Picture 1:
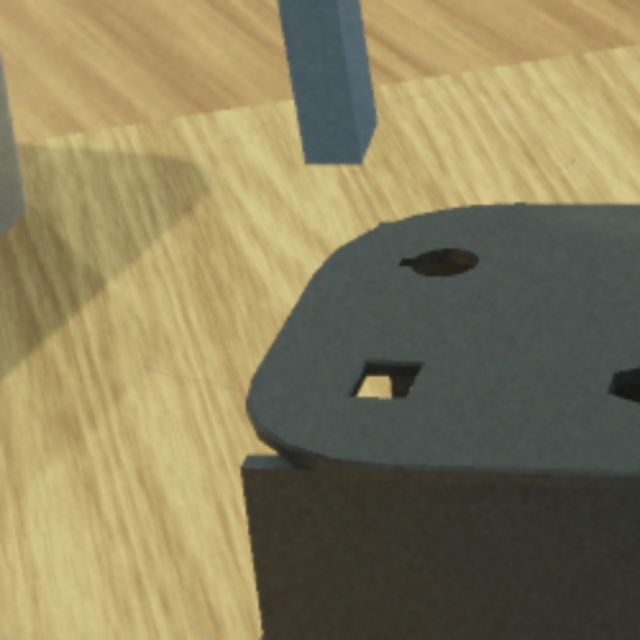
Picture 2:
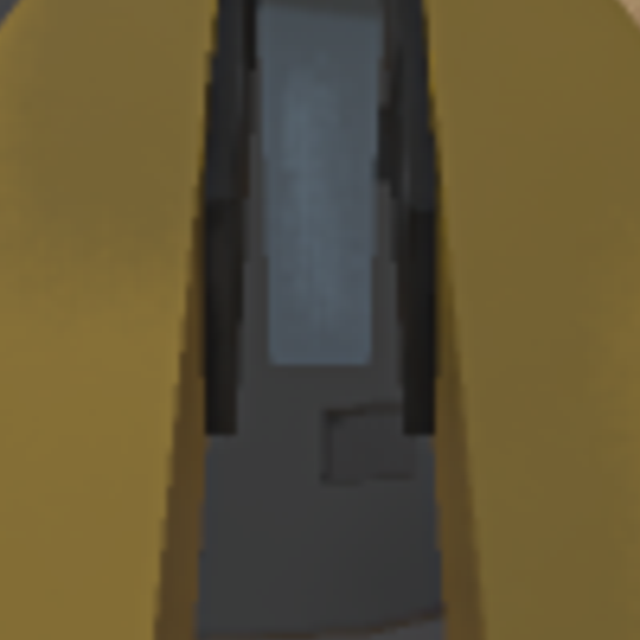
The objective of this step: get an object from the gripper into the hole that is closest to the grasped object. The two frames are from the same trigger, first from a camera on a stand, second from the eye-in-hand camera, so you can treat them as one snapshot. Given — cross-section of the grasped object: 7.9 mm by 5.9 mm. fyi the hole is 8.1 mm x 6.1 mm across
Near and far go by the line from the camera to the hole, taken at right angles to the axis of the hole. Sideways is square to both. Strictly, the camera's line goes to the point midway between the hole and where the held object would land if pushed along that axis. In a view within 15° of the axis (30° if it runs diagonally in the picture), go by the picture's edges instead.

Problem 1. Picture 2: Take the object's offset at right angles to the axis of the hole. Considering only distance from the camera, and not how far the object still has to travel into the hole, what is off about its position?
It is too close to the camera
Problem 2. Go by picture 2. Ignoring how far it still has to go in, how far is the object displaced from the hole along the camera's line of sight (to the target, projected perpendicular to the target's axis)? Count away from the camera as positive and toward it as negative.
-1.9 mm
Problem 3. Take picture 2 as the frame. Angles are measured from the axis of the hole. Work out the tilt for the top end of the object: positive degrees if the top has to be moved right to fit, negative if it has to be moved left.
-9°
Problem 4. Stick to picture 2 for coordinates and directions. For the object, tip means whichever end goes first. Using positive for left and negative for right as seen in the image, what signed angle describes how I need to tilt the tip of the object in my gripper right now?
-9°
